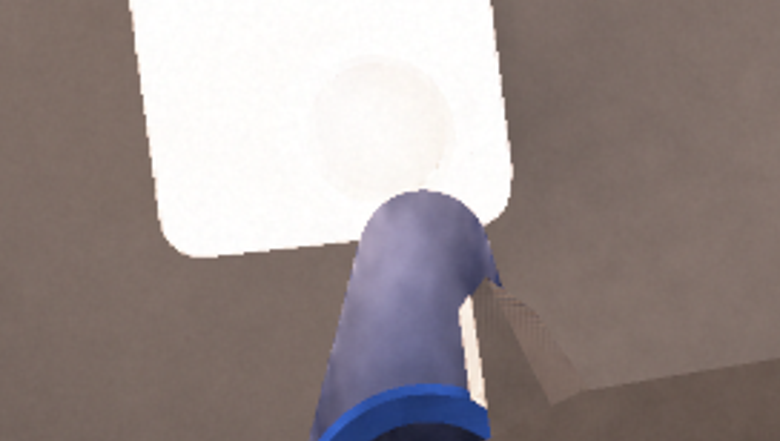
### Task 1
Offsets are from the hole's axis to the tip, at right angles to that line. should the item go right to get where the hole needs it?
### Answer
no

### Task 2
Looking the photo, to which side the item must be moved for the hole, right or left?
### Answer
Left

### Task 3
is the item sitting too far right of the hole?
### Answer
yes

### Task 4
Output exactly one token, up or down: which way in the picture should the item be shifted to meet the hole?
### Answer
up

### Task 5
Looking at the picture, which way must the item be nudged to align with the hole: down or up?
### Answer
Up

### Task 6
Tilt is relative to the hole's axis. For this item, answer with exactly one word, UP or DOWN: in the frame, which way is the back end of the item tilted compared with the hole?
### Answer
UP

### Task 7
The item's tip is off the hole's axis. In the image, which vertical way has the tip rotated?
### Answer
Down

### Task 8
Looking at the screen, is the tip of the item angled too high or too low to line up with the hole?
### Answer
Too low

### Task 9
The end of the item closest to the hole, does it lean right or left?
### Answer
It leans left.

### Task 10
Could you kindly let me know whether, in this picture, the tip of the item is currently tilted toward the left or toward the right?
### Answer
The tip is tilted toward the left.

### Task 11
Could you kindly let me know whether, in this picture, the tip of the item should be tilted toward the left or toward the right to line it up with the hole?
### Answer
The tip should be tilted toward the right.
